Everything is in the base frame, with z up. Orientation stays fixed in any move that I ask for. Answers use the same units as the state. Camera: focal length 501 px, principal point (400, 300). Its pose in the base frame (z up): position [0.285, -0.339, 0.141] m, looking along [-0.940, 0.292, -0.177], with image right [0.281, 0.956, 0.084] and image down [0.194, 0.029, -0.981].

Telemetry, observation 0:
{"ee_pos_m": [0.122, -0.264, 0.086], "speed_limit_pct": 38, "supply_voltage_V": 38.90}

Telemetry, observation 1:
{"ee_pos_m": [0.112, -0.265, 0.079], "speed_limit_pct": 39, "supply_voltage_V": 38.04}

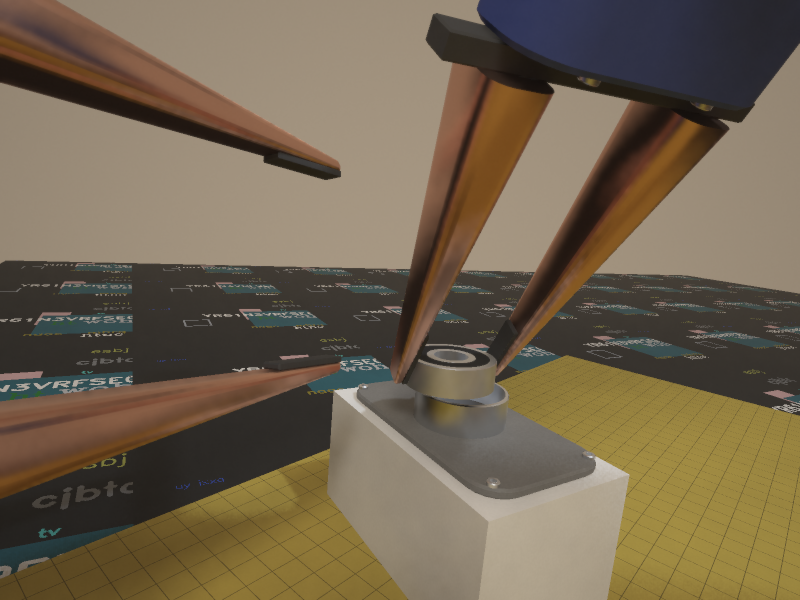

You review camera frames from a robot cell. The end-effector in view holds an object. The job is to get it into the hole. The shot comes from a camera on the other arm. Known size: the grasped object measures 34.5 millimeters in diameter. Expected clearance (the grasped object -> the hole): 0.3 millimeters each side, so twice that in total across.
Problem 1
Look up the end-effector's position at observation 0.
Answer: [0.122, -0.264, 0.086]

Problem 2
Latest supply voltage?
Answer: 38.04 V
